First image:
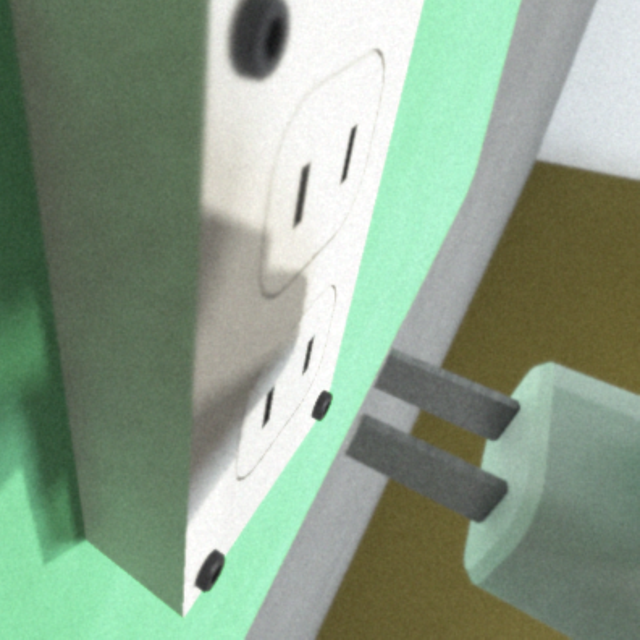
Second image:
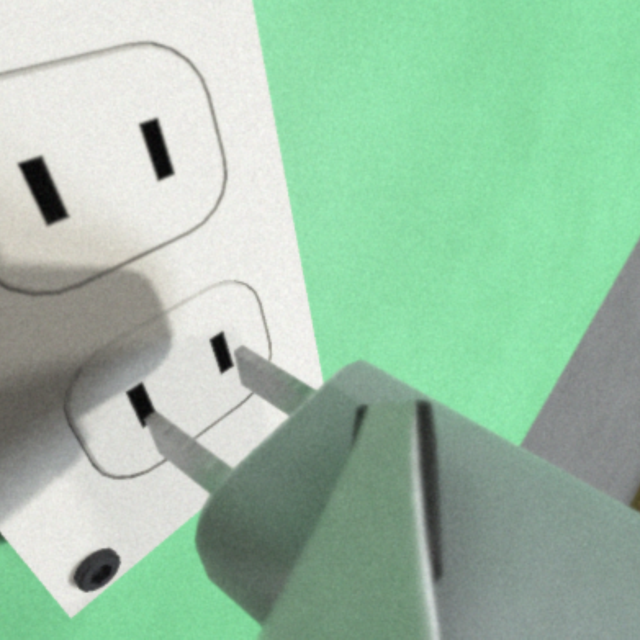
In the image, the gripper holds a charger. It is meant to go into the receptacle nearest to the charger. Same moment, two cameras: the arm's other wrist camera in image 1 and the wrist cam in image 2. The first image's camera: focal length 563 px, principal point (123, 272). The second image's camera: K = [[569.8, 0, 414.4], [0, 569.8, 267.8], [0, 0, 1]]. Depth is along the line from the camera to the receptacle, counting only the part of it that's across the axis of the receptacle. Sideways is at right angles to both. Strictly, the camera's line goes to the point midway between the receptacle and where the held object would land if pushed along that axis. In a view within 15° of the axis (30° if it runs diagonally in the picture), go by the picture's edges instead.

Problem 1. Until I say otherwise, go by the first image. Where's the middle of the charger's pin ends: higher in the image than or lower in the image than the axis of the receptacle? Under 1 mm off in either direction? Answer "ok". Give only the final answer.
Higher
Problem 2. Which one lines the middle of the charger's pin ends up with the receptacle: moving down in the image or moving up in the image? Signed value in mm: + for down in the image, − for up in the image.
2
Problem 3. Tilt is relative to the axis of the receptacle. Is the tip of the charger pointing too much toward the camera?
Yes
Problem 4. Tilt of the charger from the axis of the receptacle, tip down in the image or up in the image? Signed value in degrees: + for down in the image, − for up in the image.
0
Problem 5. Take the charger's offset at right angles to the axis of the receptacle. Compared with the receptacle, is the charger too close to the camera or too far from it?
Too close
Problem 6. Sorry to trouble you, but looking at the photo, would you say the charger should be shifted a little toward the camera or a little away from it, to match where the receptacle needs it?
away
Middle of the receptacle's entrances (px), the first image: (289, 380)
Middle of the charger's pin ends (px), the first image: (366, 397)
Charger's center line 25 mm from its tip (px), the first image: (605, 508)
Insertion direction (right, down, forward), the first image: [-0.77, -0.34, 0.54]
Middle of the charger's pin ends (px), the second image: (200, 395)
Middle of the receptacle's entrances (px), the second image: (184, 377)
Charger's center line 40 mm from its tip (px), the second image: (487, 596)
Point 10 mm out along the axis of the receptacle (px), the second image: (226, 411)
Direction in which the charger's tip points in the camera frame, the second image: [-0.83, -0.37, 0.42]
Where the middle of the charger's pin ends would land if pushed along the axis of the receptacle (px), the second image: (153, 358)
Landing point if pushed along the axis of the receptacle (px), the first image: (285, 361)
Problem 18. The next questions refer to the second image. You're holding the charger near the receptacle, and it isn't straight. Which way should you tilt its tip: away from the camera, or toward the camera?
away
